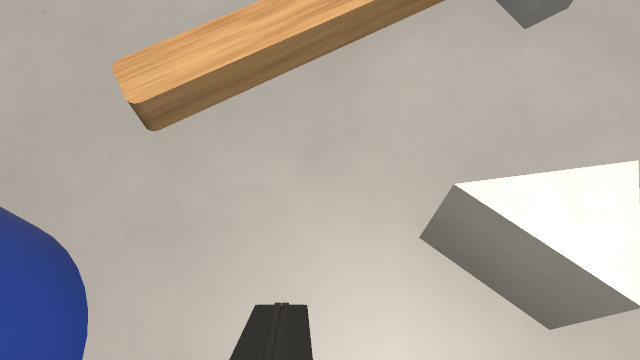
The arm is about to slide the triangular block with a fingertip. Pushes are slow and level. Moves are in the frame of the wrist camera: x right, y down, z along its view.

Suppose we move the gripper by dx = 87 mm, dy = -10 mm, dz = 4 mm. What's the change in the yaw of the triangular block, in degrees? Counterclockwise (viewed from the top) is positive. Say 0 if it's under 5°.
34

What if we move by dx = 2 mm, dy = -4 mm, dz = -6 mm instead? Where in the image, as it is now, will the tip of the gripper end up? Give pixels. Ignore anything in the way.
(290, 307)

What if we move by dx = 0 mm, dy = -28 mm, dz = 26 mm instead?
(289, 195)

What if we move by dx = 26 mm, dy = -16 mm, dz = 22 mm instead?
(376, 238)

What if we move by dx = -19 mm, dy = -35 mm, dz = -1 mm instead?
(202, 170)

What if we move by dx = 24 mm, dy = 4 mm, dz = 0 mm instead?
(381, 331)
